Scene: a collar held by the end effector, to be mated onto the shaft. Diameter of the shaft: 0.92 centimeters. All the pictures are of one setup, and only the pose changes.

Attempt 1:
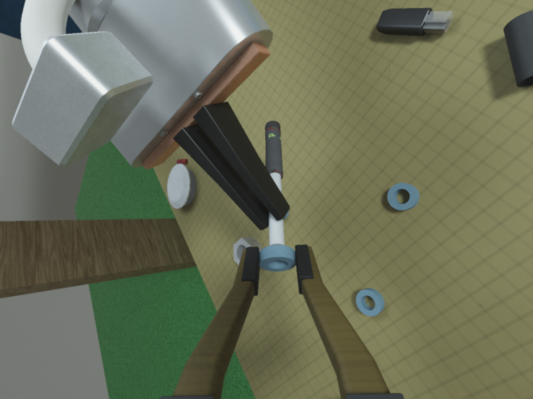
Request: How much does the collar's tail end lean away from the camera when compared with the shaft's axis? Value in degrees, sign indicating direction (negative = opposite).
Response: 0

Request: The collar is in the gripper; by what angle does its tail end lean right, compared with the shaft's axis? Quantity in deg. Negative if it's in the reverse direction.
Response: 0

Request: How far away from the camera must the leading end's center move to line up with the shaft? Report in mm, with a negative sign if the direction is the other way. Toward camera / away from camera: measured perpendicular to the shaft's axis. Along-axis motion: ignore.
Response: 0
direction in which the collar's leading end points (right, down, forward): [-0.01, -0.80, 0.60]

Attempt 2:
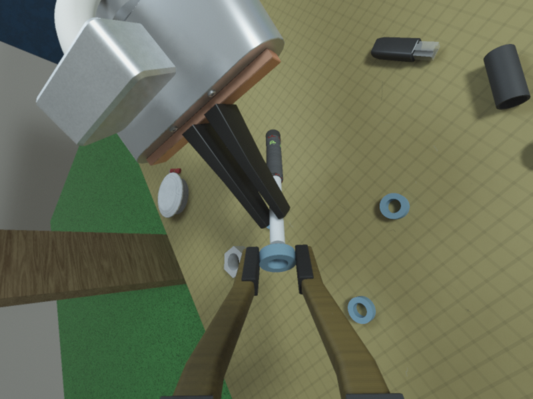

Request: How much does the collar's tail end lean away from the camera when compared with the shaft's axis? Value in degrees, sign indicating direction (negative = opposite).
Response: 0

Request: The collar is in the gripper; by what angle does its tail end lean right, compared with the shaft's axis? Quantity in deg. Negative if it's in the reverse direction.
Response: 2

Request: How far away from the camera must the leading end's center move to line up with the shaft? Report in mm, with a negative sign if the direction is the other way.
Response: 2
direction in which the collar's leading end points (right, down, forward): [-0.04, -0.75, 0.66]

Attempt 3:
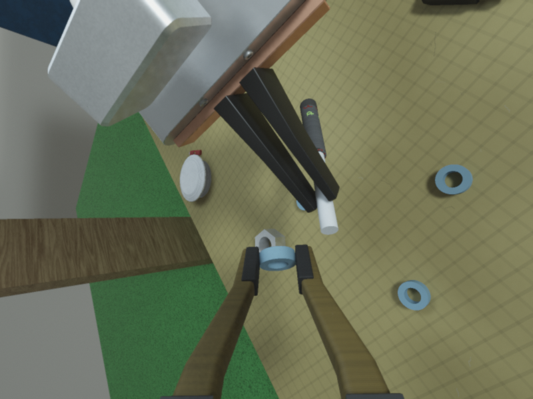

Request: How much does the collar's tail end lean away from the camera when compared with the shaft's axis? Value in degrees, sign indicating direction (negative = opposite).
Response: 4

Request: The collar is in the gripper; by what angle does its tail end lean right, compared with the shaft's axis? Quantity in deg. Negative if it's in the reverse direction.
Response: 3

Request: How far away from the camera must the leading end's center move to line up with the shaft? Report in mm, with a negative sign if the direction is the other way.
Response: -16
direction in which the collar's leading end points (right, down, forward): [-0.07, -0.84, 0.55]

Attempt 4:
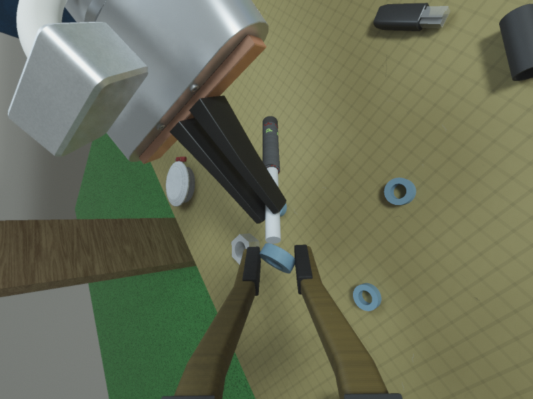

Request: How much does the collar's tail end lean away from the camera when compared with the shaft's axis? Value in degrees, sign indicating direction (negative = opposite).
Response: 9

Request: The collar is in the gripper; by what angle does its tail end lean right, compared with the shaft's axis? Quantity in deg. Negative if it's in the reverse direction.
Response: -31

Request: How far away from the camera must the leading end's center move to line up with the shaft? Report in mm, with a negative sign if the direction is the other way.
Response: -2
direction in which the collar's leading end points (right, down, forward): [0.50, -0.78, 0.37]

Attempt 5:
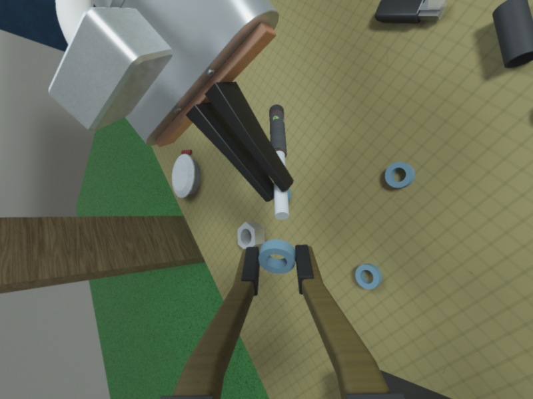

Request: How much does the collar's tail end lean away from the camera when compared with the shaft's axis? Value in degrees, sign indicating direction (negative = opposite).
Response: -18

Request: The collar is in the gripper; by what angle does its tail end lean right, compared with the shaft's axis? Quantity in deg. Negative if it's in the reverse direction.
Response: -8

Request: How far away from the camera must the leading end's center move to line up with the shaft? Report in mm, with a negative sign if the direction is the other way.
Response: 0
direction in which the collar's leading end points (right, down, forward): [0.15, -0.58, 0.80]
